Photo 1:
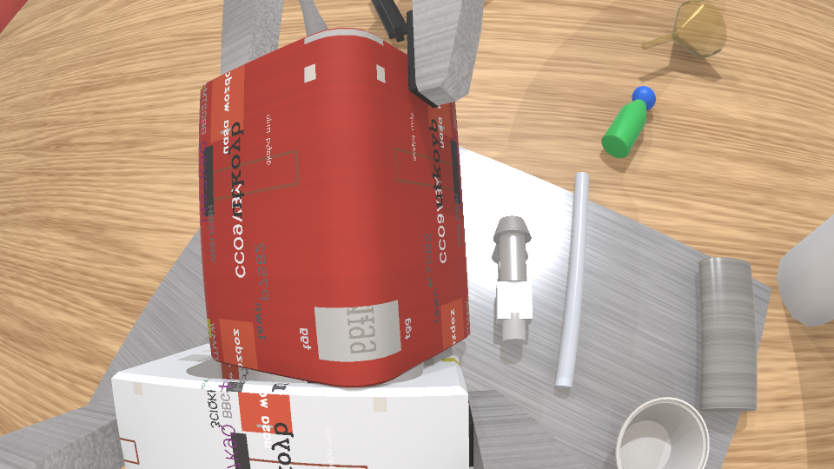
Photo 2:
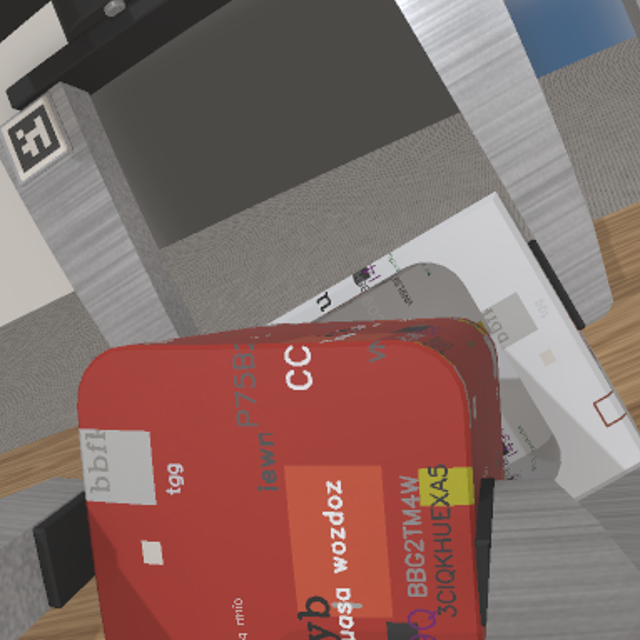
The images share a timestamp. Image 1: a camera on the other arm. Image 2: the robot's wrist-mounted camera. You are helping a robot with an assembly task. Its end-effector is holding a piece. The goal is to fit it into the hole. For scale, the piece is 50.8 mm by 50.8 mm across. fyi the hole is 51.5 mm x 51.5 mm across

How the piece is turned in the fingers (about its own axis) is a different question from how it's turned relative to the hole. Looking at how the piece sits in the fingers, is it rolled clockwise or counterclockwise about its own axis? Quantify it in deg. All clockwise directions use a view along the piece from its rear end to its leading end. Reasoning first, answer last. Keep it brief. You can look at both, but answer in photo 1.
Across its leading end, its midline runs from (274, 339) to (435, 356)
Square in the fingers, that would run from (274, 339) to (435, 355)
So it's rolled about 0°
Answer: 0°

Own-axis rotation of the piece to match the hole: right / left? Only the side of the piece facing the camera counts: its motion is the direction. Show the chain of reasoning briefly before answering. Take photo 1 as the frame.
Across its leading end, its midline runs from (274, 339) to (435, 356)
Matched to the hole, that would run from (250, 348) to (445, 343)
So it's rolled about 27° left
Answer: Right

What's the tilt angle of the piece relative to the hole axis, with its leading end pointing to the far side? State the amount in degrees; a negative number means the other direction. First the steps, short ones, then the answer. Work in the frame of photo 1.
If it were straight, the piece would be seen about 80° from end-on
It's seen about 77° from end-on
Its rear end leans 80 - 77 = 3° to the near side, so its leading end points to the far side
Answer: 3

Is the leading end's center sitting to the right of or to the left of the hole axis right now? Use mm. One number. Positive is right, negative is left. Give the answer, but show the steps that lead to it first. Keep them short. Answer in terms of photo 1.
Leading end at (344, 347), hole at (318, 356)
Gap along the axis ≈ 2.0 mm
Pushed straight in, it lands at (344, 355)
Its miss has a component of 26.0 px right
Scale that way ≈ 4.08 px/mm
Offset = 26.0 / 4.08 = 6.4 mm
Answer: 6.4

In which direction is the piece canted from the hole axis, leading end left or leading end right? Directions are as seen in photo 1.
Right

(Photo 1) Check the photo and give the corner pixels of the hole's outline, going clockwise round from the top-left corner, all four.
(171, 374), (259, 339), (426, 338), (421, 383)

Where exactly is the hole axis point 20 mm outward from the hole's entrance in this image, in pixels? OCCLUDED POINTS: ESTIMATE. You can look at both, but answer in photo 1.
(314, 275)

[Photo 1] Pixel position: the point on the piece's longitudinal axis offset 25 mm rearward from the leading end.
(336, 245)

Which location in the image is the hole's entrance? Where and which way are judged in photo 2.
(395, 425)

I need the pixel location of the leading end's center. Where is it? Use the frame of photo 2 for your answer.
(371, 450)

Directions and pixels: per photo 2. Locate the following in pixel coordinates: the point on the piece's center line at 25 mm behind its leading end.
(342, 478)

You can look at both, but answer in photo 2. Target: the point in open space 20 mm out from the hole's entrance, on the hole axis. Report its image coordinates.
(377, 452)

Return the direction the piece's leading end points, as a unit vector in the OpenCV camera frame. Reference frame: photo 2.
[0.06, 0.10, 0.99]

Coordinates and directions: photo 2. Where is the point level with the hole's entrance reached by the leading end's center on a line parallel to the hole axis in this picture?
(373, 447)
